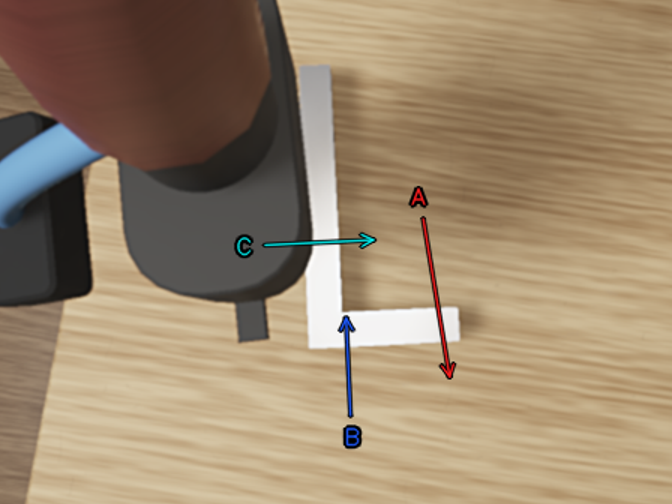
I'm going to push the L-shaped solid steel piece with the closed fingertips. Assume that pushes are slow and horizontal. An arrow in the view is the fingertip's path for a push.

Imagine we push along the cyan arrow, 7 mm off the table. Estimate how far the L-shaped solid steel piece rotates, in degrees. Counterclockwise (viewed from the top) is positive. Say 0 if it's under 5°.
0
